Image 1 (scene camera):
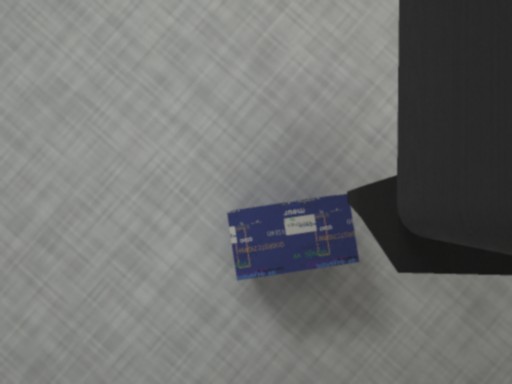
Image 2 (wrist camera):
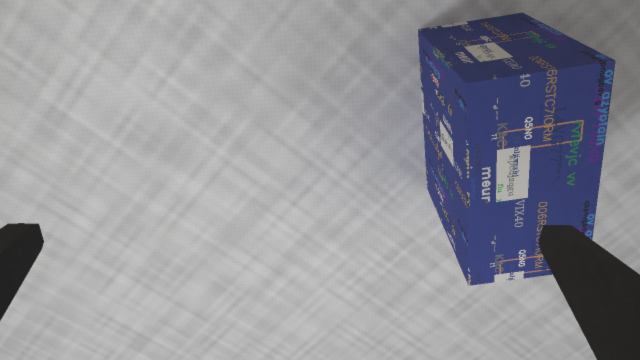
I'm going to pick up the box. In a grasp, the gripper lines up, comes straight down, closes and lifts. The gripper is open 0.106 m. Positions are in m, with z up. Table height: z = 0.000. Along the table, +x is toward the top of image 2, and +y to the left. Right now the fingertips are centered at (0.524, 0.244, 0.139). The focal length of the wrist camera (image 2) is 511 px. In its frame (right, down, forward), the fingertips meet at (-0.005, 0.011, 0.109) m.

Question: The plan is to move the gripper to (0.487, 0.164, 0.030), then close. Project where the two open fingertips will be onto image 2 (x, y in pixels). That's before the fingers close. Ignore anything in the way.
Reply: (361, 155) and (600, 157)

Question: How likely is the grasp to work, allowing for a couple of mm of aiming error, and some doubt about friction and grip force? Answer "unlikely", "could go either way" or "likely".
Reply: likely
